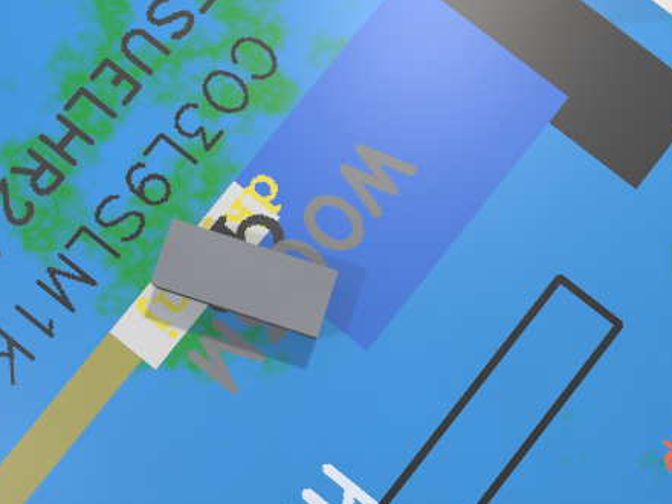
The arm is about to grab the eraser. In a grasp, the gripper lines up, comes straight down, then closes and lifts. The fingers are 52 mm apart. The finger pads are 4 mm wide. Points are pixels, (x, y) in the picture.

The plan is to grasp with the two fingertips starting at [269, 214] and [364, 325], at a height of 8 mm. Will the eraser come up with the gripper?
No.
